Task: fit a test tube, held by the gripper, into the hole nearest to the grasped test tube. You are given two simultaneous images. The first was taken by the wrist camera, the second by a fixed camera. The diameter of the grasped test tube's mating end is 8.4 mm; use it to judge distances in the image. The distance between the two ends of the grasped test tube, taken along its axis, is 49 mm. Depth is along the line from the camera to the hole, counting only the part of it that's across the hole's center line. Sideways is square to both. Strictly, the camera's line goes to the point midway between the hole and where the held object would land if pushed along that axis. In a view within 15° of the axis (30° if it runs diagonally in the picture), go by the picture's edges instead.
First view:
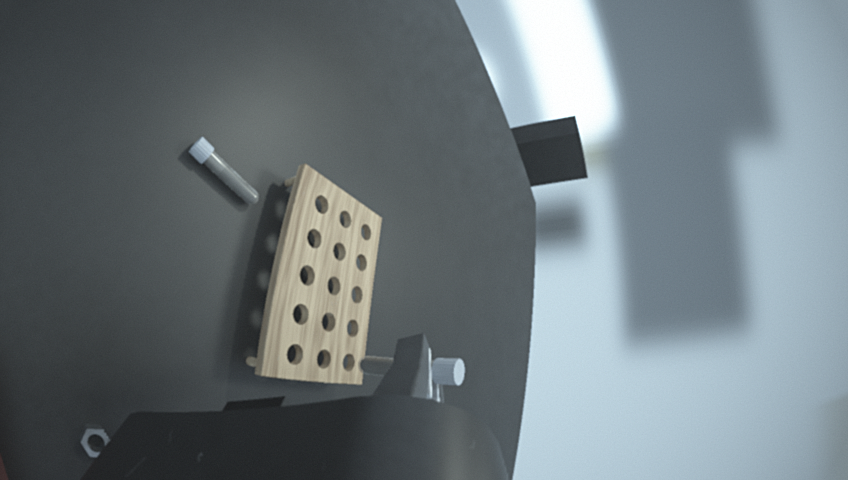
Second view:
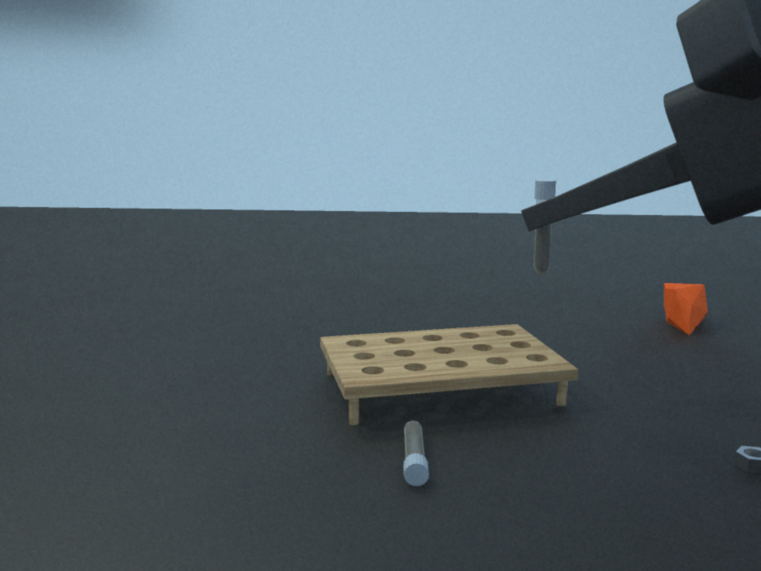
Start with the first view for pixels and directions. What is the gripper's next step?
It's lined up and straight, so slide it straight in.
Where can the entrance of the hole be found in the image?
(295, 354)
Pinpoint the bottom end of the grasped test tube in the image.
(360, 364)
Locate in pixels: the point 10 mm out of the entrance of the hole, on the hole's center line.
(307, 356)
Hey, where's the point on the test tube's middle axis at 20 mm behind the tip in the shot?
(396, 368)
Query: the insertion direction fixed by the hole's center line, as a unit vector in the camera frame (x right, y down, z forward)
[-0.87, 0.12, 0.48]
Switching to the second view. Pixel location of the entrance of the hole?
(536, 357)
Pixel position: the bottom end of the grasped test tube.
(541, 273)
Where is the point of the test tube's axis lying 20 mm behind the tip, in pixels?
(543, 235)
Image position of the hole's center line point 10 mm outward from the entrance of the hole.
(537, 340)
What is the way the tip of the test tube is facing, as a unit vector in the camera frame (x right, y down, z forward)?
[0.01, 0.97, 0.25]
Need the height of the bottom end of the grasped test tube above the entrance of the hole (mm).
46.4
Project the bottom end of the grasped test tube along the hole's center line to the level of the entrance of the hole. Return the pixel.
(536, 357)
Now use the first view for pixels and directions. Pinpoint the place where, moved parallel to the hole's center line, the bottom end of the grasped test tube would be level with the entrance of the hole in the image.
(295, 354)
